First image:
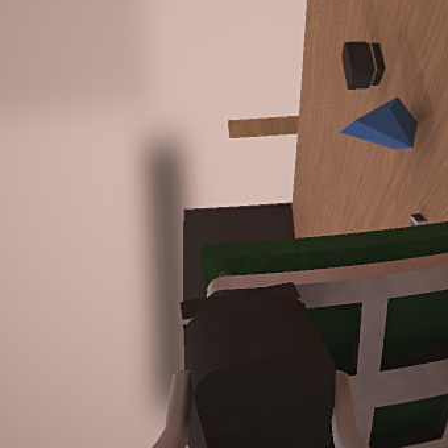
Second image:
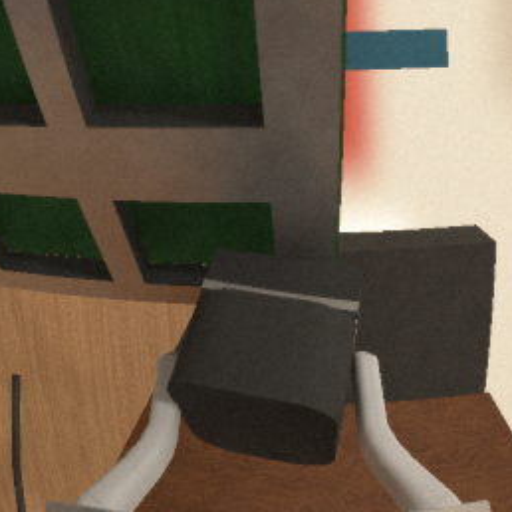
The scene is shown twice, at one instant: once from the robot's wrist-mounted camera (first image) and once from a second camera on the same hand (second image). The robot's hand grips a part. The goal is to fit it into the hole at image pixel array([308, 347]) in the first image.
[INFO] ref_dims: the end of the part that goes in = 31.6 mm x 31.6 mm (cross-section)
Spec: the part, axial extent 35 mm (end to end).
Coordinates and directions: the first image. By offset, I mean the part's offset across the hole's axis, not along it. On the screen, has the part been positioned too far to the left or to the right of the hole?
It has been positioned too far to the left.

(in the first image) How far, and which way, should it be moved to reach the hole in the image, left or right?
19.5 mm right

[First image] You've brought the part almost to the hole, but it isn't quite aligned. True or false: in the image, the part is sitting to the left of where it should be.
True

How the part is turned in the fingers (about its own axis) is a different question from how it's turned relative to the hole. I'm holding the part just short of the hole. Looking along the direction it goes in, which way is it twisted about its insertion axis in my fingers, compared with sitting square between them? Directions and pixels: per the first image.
Counterclockwise

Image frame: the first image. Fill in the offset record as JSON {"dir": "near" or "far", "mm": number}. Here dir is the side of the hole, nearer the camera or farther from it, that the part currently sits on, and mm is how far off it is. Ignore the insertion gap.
{"dir": "near", "mm": 13.1}

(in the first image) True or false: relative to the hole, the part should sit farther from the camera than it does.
True

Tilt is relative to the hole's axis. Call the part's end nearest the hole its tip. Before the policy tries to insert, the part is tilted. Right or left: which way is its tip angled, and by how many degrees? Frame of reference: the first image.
Left, 11 degrees

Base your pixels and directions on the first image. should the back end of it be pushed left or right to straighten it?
left
